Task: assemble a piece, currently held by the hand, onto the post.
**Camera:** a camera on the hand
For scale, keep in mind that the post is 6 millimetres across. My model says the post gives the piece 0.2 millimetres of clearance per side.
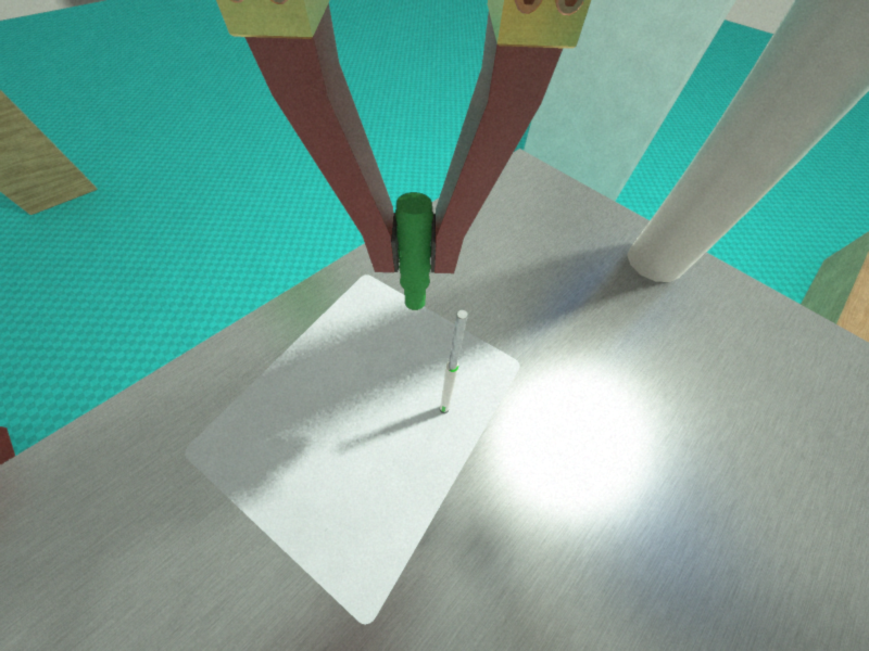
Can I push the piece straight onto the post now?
Not yet. Swing the piece's back end 3 degrees closer to the camera, pivoting on its bottom. Shift the piece 25 mm right and 1 mm closer to the camera. Then guide it straight on.
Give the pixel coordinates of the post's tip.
(462, 314)
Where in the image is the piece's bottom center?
(415, 302)
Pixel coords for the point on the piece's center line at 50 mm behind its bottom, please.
(414, 222)
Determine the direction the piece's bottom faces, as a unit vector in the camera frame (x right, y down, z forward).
[-0.04, 0.56, 0.83]
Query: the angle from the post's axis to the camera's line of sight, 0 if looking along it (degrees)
34 degrees
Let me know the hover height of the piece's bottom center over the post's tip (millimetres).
6 mm
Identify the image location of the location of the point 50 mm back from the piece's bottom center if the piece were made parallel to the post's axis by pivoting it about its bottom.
(412, 227)
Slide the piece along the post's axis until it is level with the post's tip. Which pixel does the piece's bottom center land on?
(415, 308)
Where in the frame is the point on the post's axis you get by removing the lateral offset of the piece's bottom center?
(463, 308)
